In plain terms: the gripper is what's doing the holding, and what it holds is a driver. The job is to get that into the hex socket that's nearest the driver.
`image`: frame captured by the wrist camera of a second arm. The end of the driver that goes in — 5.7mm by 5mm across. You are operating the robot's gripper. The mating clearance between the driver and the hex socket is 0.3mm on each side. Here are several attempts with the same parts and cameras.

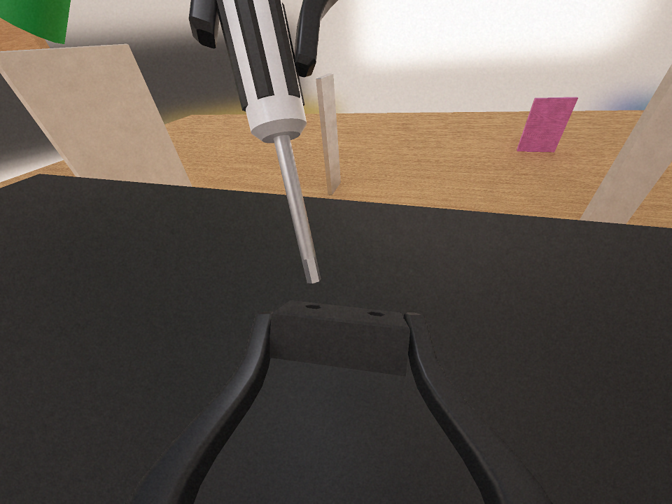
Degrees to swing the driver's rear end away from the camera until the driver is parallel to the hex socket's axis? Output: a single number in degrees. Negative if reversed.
+8.3
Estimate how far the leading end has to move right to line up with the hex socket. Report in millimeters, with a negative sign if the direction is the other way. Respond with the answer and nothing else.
+0.5
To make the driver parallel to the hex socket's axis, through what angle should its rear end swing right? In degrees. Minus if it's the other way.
+16.8
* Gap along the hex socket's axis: 9.4 mm

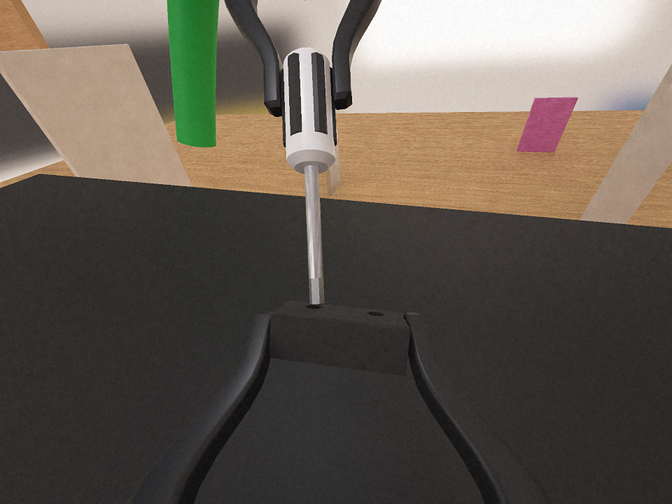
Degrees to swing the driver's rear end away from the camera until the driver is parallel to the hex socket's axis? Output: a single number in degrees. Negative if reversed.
-7.8
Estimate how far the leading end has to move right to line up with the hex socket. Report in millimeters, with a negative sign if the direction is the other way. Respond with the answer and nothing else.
-1.3
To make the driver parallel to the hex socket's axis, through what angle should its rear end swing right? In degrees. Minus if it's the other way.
+7.3
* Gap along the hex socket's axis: 1.2 mm

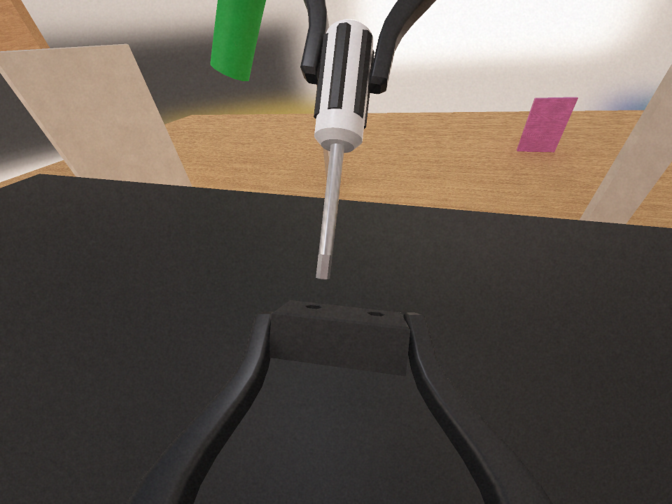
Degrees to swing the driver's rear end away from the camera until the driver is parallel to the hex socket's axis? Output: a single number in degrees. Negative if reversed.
-2.2
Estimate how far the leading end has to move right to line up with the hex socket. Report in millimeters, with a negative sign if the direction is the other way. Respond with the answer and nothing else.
-2.7
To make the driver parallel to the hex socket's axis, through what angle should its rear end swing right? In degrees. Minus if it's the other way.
-1.6
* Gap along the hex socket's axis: 10.2 mm
